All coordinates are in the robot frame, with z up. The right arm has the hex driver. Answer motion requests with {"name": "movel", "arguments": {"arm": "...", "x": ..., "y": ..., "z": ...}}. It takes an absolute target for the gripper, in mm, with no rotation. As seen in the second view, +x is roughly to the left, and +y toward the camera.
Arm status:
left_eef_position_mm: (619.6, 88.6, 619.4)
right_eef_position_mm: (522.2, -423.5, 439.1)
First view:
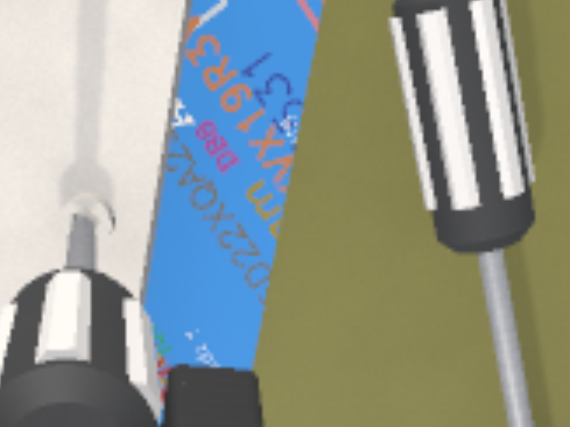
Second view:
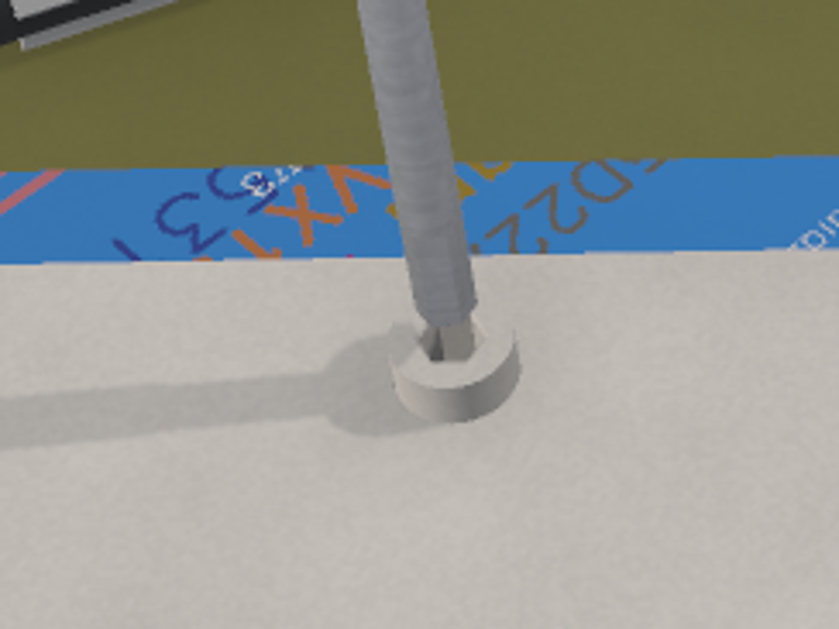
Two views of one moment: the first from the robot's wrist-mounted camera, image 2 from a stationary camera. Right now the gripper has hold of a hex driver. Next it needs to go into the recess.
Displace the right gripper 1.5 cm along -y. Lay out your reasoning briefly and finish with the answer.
Now at (522.2, -423.5, 439.1)
Move by (0.0, -15.0, 0.0)
x: 522.2 + 0.0 = 522.2
y: -423.5 - 15.0 = -438.5
z: 439.1 + 0.0 = 439.1
So: {"name": "movel", "arguments": {"arm": "right", "x": 522.2, "y": -438.5, "z": 439.1}}
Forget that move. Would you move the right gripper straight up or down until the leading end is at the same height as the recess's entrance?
{"name": "movel", "arguments": {"arm": "right", "x": 522.2, "y": -423.5, "z": 435.8}}
